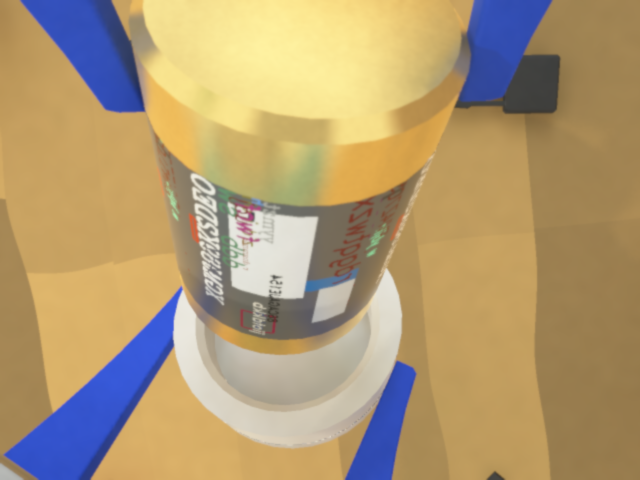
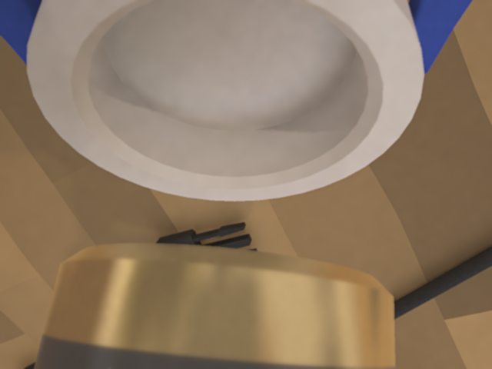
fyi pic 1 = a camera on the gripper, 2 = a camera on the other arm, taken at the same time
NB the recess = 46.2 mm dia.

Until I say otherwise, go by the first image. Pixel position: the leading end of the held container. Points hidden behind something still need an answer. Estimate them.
[281, 265]

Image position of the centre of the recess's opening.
[287, 316]

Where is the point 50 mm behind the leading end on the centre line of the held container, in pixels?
[298, 101]

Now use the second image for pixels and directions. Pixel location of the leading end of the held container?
[230, 273]

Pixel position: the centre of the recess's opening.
[230, 118]

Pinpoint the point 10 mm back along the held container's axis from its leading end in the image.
[222, 346]

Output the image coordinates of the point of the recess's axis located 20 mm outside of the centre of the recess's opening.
[227, 227]

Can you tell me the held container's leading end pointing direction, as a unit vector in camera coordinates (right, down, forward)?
[0.09, -0.94, 0.33]

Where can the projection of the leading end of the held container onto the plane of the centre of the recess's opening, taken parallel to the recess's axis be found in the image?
[233, 130]

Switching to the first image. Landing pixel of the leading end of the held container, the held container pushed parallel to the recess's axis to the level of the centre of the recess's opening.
[292, 305]

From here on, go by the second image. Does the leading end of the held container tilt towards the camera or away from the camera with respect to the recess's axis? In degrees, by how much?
towards, 10°

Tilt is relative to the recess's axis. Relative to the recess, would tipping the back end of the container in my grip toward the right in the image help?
Yes

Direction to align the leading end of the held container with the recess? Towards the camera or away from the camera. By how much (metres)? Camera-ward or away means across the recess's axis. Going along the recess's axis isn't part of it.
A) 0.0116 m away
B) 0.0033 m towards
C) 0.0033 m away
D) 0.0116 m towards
B

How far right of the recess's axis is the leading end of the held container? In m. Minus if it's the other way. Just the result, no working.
+0.0006

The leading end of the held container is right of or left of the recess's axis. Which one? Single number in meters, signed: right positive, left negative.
+0.0006
